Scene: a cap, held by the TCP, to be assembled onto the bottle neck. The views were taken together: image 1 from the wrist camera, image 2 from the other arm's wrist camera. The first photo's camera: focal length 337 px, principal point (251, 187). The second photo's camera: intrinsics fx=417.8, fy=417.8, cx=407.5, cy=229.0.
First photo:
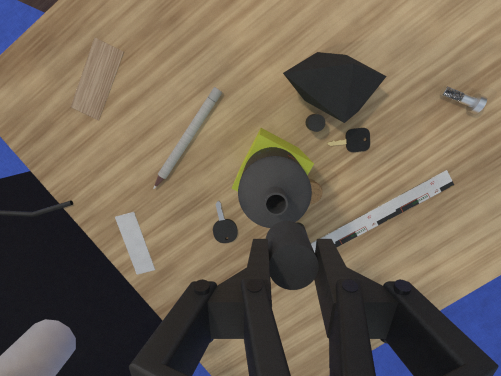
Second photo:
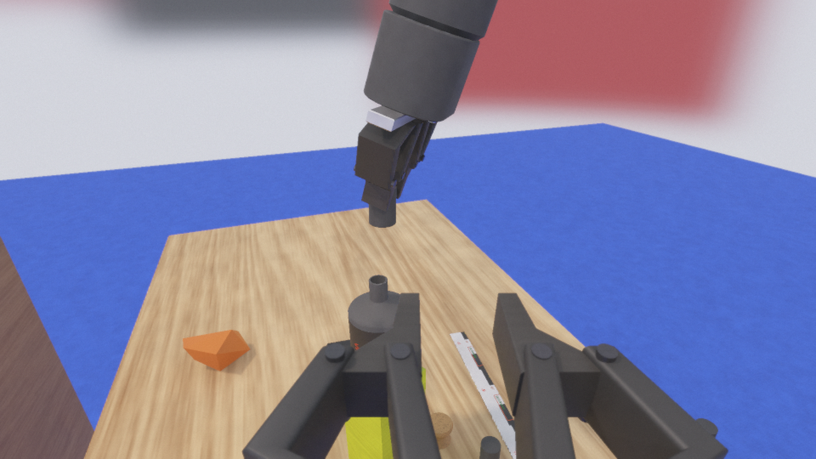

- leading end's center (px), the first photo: (286, 240)
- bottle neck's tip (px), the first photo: (276, 204)
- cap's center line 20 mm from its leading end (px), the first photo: (292, 262)
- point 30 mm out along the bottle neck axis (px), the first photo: (278, 222)
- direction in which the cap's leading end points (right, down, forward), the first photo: [0.00, -0.24, 0.97]
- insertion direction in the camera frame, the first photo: [0.04, -0.22, 0.98]
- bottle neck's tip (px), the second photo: (378, 279)
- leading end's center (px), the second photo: (382, 222)
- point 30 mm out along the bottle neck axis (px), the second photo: (376, 240)
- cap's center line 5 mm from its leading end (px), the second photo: (382, 215)
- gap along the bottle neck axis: 42 mm
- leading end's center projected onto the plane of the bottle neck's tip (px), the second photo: (384, 278)
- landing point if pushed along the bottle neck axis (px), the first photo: (281, 211)

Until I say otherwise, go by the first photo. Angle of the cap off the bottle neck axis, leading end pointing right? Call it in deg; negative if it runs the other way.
-2

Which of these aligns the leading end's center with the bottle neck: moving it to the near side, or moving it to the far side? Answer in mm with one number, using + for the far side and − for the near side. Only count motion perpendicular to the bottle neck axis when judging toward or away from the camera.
-4

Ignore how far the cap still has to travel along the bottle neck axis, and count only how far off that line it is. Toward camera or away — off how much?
4 mm away from the camera.
